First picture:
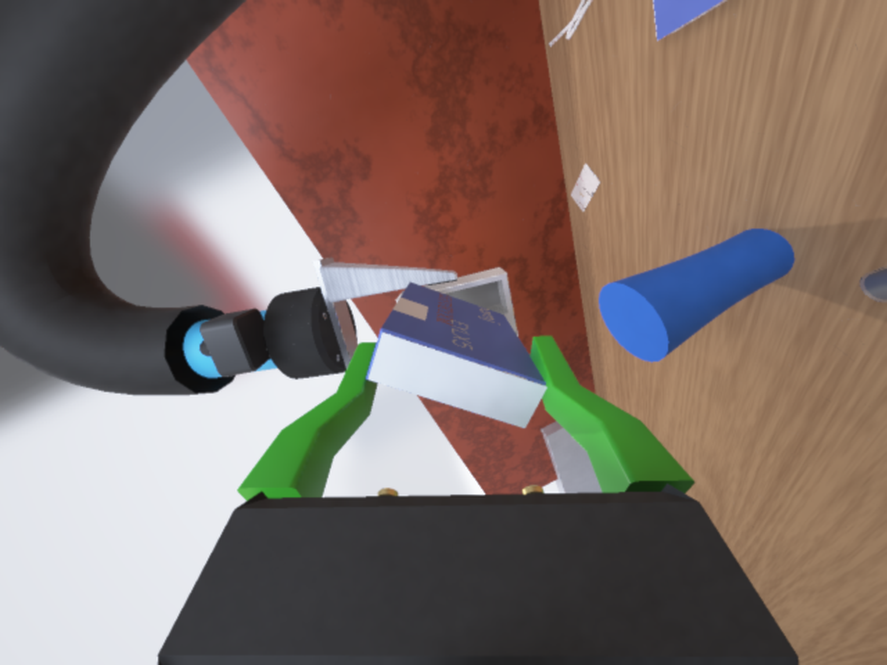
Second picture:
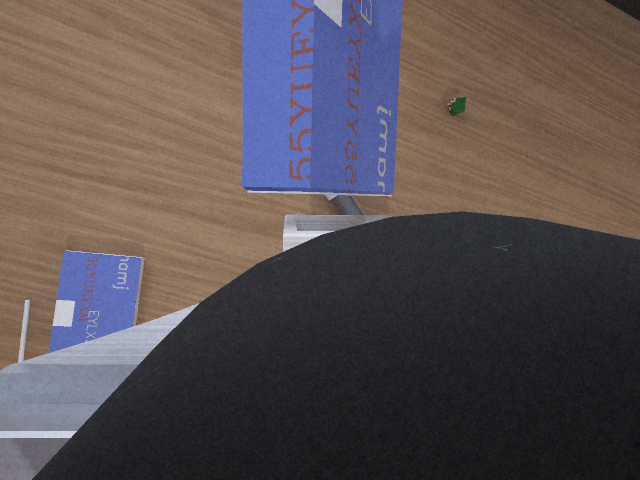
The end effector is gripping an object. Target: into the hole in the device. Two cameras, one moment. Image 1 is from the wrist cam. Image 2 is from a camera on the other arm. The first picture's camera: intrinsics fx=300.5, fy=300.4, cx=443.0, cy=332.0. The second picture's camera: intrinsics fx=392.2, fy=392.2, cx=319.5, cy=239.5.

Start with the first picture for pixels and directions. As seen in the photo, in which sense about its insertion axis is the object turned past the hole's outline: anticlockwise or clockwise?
clockwise
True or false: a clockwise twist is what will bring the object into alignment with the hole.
False
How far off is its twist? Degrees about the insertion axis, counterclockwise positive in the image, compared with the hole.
-34
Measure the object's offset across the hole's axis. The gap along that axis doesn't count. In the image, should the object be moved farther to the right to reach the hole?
Yes
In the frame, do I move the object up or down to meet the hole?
up
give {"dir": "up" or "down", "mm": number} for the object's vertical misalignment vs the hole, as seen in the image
{"dir": "down", "mm": 1}
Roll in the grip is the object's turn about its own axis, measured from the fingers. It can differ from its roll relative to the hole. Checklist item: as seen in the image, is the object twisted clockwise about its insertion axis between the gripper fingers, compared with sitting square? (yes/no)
Yes
